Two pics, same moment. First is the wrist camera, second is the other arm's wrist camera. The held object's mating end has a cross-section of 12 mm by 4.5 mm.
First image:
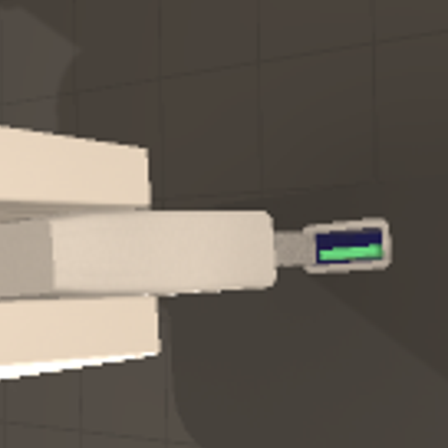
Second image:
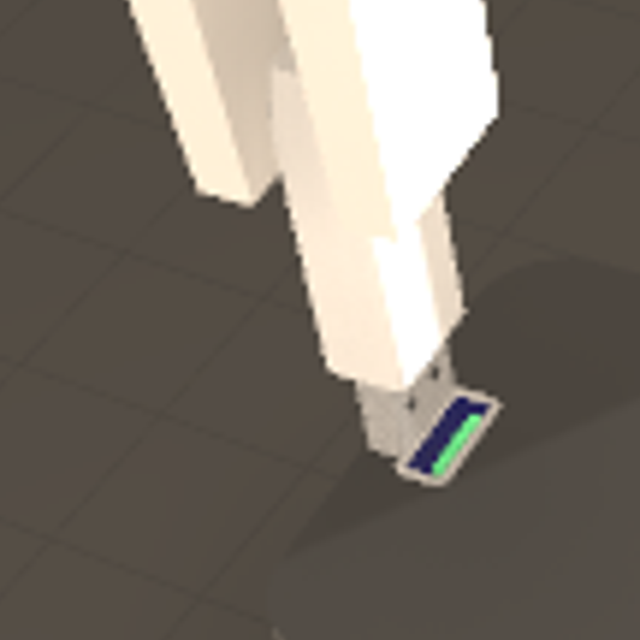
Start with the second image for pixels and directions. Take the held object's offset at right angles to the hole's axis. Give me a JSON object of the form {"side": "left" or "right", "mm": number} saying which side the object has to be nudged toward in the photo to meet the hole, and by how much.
{"side": "right", "mm": 3.3}
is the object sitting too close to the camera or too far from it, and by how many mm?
too close to the camera, 4.3 mm
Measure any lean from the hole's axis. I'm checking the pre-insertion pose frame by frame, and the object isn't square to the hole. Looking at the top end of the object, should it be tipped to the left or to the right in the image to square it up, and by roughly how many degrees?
To the left, about 2°
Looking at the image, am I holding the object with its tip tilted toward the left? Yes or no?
Yes
